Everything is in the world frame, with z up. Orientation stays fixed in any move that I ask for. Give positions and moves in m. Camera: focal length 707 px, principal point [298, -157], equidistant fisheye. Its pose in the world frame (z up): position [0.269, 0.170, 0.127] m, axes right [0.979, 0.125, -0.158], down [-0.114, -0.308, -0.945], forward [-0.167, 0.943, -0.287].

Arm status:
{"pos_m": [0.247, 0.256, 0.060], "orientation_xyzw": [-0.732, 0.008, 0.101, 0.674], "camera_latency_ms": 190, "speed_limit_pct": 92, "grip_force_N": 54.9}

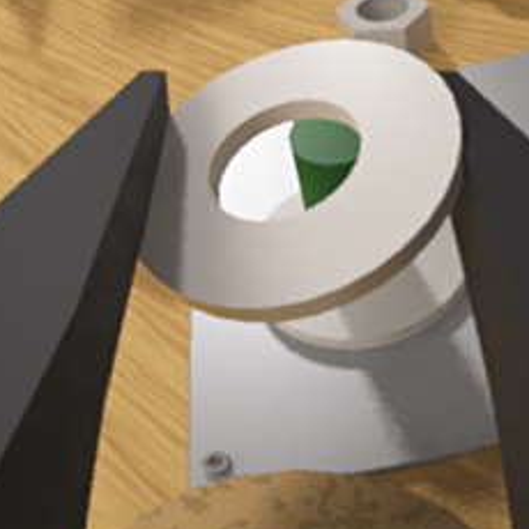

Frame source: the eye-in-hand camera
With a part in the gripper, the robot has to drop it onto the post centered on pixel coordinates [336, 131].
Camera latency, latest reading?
190 ms

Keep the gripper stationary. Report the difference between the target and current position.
[0.000, 0.000, 0.000]
